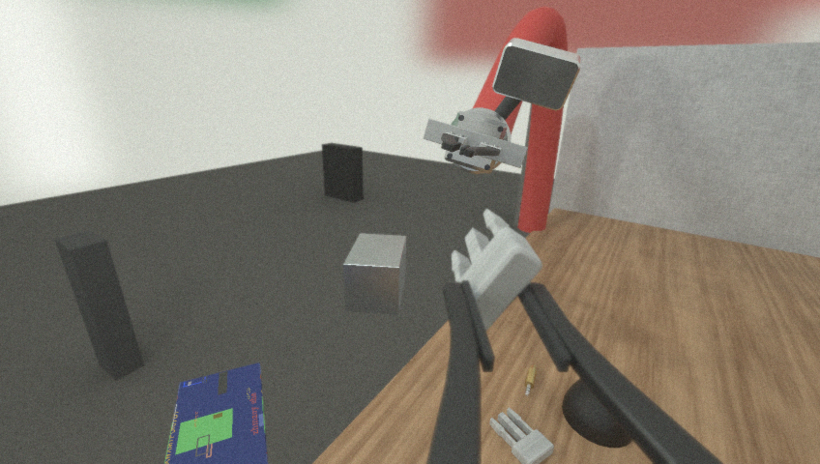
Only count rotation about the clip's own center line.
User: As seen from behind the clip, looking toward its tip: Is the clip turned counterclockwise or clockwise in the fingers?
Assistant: Clockwise

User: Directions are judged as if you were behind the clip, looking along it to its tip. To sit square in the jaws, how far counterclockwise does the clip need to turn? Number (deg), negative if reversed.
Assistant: 31.9
